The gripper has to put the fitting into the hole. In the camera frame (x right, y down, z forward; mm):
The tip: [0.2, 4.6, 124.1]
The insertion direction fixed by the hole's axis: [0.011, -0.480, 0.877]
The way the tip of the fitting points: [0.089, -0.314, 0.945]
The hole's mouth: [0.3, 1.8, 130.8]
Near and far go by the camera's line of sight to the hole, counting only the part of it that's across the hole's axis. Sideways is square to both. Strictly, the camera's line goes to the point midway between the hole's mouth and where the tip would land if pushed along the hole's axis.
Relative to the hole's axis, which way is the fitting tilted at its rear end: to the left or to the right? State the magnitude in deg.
5° left
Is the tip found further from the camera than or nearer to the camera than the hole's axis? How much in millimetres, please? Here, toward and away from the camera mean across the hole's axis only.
0.7 mm nearer
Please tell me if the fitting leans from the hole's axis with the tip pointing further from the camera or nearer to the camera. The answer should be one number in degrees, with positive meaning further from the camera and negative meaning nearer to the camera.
10
